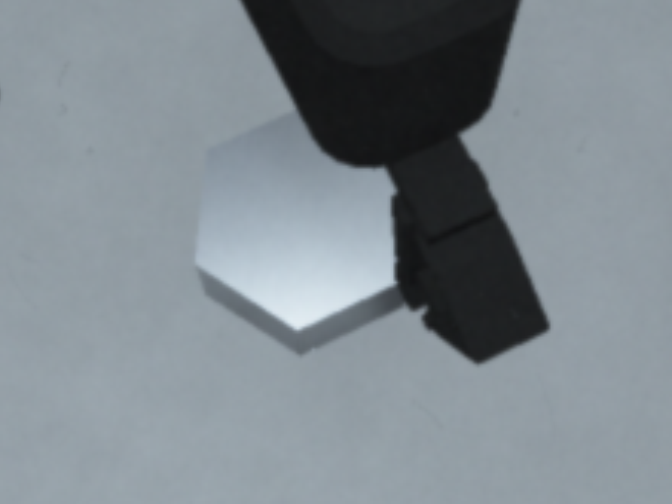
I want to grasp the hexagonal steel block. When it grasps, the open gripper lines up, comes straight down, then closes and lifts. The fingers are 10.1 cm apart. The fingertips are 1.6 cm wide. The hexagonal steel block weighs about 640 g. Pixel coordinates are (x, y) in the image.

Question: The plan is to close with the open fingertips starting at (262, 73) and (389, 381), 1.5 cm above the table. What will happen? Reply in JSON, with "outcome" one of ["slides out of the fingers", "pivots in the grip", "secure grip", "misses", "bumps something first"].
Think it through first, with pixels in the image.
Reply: Way in: clear.
The fingers overlap it by 1.2 cm from their tips.
Width at the pads: 5.9 cm
Once gripped, the pads press on it about 5° from head-on.
Weight: about 640 g
Center of mass: (307, 230), 0.5 cm horizontally from the middle of where it's gripped
The pads can hold that.
Answer: {"outcome": "secure grip"}
